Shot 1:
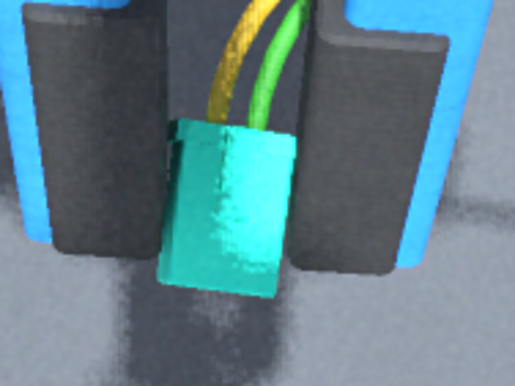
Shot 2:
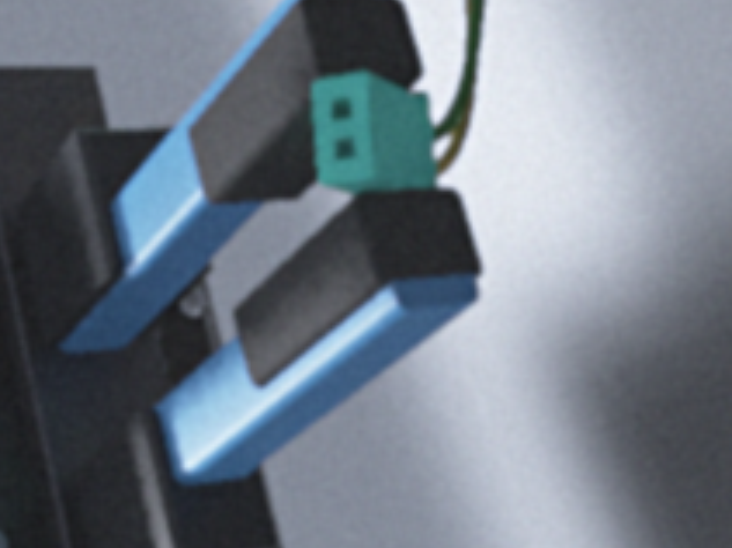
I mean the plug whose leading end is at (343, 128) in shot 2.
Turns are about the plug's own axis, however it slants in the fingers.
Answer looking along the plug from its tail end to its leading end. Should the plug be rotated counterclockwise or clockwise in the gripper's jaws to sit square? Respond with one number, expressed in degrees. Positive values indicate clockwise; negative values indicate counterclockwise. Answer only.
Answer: 13
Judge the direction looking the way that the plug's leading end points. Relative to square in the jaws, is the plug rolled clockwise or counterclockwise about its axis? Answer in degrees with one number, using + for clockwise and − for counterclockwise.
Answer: -13
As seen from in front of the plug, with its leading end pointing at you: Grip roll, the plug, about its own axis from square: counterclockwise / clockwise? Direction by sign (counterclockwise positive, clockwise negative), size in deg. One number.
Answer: -13
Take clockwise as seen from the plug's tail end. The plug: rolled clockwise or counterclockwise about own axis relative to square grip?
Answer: counterclockwise
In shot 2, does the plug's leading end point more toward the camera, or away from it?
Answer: toward
